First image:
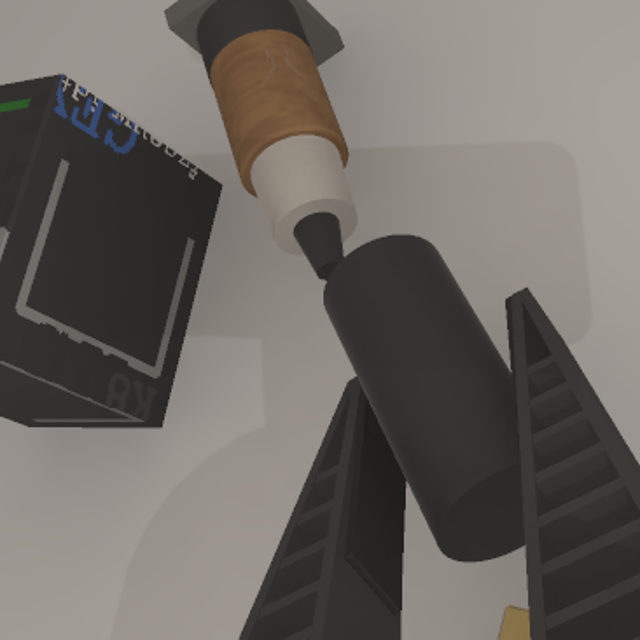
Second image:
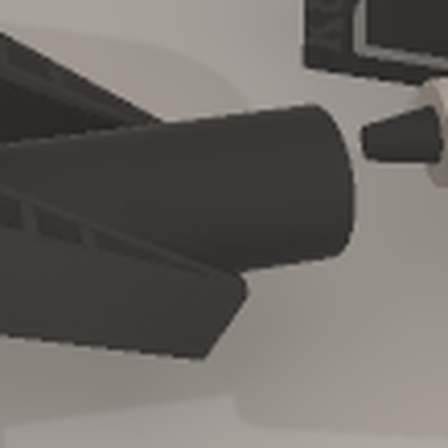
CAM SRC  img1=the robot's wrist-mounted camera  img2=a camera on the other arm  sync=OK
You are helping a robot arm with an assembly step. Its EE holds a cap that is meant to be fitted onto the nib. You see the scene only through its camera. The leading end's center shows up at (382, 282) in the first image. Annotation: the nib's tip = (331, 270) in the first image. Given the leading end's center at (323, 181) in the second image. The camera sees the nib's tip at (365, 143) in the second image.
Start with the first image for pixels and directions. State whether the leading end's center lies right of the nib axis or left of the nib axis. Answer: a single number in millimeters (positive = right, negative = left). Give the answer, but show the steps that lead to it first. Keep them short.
Leading end at (382, 282), nib at (331, 270)
Gap along the axis ≈ 7.3 mm
Pushed straight on, it lands at (368, 244)
Its miss has a component of 44.4 px right
Scale that way ≈ 6.76 px/mm
Offset = 44.4 / 6.76 = 6.6 mm
Answer: +6.6

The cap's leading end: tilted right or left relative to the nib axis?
left

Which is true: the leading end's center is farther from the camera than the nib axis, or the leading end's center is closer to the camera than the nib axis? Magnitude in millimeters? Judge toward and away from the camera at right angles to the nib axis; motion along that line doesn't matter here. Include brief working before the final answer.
The first image: leading end at (382, 282), nib at (331, 270)
The second image: leading end at (323, 181), nib at (365, 143)
Let g be the gap along the axis, d the offset away from the first image's camera, and s the offset to the right in the first image
s ≈ 6.6 mm
In the first image it looks 3.9 mm out along the axis: 0.81 g + 0.59 d - 0.01 s = 3.9
In the second image it looks 3.7 mm across the axis (down is positive): 0.55 d + 0.83 s = 3.7
Solving: g = 7.3 mm, d = -3.2 mm
Answer: 3.2 mm closer

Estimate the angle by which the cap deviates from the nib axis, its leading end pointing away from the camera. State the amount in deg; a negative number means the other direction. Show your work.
Leading end at (382, 282)
30 mm back along its center line: (464, 434)
If it were straight, that would be at (449, 458)
The difference has a component of 14.0 px closer to the camera
At about 3.53 px/mm, that's 14.0 / 3.53 = 4.0 mm
Its back end leans asin(4.0 / 30) = 8° that way, so its leading end points farther from the camera
Answer: +8
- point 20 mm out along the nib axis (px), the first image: (368, 379)
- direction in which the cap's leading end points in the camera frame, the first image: [-0.41, -0.61, 0.68]
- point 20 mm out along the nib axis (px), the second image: (204, 164)
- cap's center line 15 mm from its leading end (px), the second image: (204, 198)
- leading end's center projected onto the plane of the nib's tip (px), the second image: (382, 173)
